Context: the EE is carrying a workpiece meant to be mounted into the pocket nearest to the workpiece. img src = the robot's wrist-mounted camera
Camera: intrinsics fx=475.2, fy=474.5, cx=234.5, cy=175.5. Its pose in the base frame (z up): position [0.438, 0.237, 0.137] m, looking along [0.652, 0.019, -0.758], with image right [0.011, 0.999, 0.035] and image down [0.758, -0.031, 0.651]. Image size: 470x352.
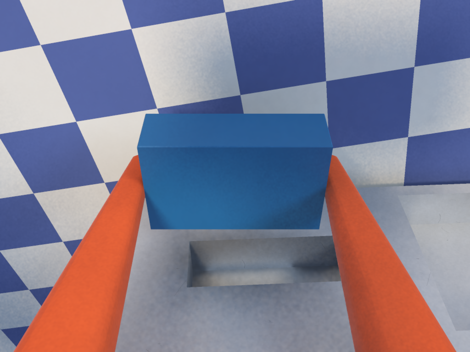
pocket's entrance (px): (272, 259)
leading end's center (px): (234, 211)
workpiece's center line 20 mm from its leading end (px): (234, 163)
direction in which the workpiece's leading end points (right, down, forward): [0.00, 0.76, 0.65]
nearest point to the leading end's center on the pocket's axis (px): (274, 232)
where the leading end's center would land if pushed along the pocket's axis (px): (235, 238)
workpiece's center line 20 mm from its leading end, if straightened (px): (233, 163)
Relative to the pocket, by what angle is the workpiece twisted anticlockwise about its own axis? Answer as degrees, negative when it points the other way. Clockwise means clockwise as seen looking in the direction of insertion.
-2
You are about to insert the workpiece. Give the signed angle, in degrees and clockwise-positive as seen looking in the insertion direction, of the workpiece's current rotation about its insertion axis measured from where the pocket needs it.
+2°
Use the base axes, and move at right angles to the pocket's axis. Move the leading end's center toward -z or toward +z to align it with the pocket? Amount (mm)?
9.6 mm +z
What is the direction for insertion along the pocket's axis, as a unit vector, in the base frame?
[1.00, 0.01, 0.00]
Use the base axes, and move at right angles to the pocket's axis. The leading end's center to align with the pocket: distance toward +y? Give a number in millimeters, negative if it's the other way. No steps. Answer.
11.6
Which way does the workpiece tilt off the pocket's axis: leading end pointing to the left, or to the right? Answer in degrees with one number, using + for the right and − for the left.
-1
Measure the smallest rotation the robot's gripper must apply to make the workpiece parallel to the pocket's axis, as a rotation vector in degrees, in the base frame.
[0, 0, 1]
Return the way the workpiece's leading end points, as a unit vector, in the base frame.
[1.00, -0.01, 0.00]
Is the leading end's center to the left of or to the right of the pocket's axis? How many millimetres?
12.2 mm left
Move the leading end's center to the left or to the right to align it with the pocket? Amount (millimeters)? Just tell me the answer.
12.2 mm right
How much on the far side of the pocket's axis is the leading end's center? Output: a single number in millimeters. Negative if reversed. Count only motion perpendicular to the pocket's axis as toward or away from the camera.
8.8
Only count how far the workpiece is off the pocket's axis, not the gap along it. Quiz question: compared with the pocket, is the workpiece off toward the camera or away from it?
Away from it
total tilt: 1°
